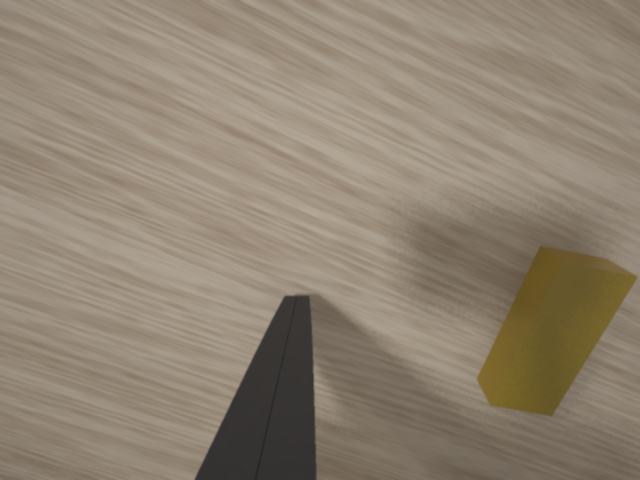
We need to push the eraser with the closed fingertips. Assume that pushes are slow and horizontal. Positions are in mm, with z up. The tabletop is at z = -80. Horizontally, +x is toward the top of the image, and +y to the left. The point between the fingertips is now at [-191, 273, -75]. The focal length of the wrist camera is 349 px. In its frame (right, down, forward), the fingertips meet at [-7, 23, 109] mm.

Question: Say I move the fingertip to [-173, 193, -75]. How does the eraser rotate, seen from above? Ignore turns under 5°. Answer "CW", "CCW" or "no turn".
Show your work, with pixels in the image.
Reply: The push goes from [298, 312] to [571, 266].
In the image, it goes mostly right.
The center of mass is at [546, 334].
The push's line passes above the center of mass.
Pushing right, above the center of mass, turns it clockwise.
Answer: CW
